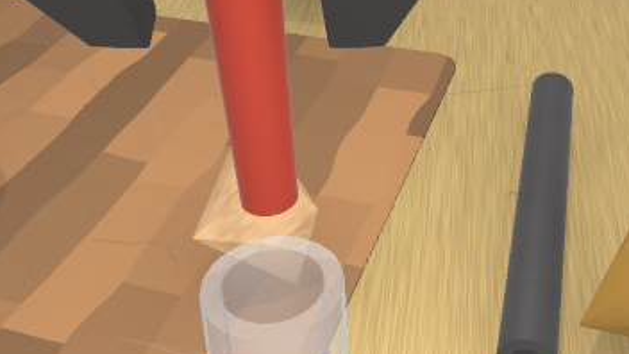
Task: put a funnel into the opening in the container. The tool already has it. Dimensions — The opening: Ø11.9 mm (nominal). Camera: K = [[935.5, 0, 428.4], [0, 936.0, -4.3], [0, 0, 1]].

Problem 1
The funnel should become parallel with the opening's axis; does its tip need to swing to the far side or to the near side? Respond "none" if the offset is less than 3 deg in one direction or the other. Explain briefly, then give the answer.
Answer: If it were straight, the funnel would be seen about 52° from end-on
It's seen about 53° from end-on
Its top leans 53 - 52 = 1° to the far side, so its tip points to the near side
Final answer: none

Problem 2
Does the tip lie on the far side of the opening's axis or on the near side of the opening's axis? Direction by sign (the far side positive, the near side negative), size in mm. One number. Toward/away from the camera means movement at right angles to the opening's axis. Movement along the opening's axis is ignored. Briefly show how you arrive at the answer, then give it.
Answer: Tip at (269, 197), opening at (272, 284)
Gap along the axis ≈ 10.0 mm
Pushed straight in, it lands at (276, 264)
Its miss has a component of 18.8 px to the far side
Scale that way ≈ 6.0 px/mm
Offset = 18.8 / 6.0 = 3.1 mm
Final answer: 3.1

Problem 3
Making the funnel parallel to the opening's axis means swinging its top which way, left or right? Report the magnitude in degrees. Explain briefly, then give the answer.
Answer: Tip at (269, 197)
20 mm back along its center line: (249, 44)
If it were straight, that would be at (255, 44)
The difference has a component of 5.1 px left
At about 9.77 px/mm, that's 5.1 / 9.77 = 0.5 mm
Its top leans asin(0.5 / 20) = 1° that way, so its tip points right
Final answer: 1 deg right

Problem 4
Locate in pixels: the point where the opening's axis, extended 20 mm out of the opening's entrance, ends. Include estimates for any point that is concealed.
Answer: (258, 141)

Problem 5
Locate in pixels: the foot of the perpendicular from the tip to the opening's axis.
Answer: (265, 216)
